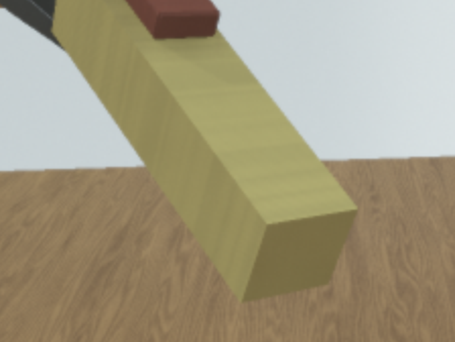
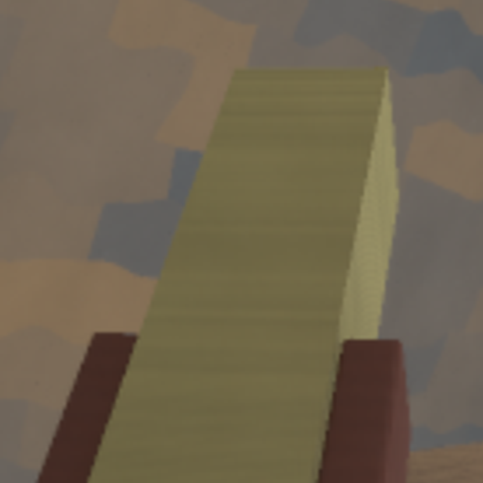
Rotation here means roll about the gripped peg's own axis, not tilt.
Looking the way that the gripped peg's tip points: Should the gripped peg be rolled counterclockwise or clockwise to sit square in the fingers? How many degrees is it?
0°
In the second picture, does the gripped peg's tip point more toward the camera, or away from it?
away
